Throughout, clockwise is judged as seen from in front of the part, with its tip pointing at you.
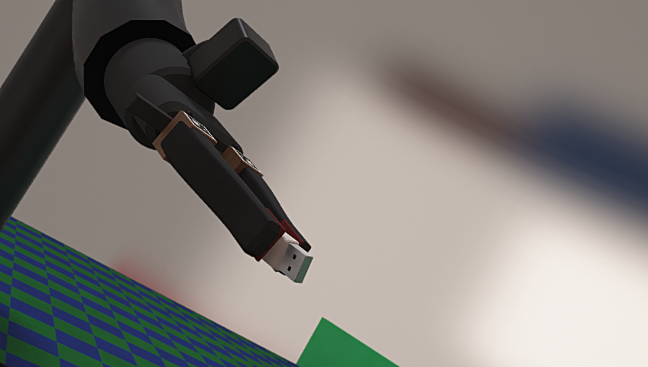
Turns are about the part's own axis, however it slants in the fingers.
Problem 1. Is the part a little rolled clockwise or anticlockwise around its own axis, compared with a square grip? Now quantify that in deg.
16 degrees anticlockwise
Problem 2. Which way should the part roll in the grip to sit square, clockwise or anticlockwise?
clockwise
